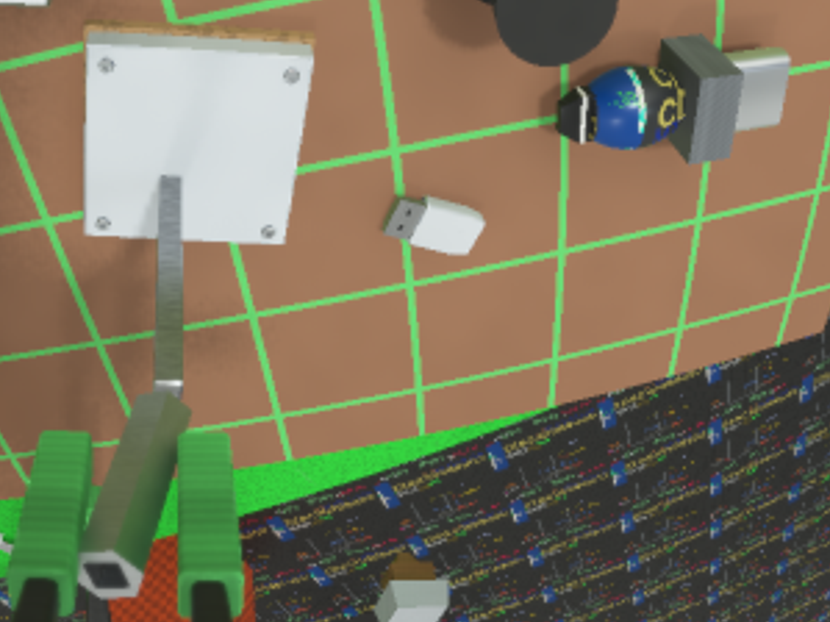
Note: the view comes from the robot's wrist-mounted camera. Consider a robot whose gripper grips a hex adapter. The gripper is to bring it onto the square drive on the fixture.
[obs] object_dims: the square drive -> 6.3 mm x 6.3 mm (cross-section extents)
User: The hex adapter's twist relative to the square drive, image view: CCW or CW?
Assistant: CCW
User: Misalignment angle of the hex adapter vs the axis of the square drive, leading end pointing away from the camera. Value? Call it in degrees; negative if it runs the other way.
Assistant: +10
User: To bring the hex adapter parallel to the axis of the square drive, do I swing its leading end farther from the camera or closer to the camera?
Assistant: Closer
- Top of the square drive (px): (167, 392)
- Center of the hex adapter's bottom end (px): (162, 413)
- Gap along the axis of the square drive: 7.6 mm
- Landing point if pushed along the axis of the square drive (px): (162, 386)
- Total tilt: 15°
